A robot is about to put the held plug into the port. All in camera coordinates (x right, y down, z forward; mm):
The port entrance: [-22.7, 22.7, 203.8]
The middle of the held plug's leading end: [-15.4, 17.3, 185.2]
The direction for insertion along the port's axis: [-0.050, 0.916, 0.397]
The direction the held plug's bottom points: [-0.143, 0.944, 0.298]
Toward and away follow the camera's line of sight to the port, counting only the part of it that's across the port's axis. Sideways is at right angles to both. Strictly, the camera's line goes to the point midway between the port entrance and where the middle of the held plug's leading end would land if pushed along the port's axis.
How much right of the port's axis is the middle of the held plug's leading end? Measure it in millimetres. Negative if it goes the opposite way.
5.4
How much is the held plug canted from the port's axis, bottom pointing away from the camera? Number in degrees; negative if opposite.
-5
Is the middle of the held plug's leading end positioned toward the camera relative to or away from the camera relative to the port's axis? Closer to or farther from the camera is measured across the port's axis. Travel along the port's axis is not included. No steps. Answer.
Toward
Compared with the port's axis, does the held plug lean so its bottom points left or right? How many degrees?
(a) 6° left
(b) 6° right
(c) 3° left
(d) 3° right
a
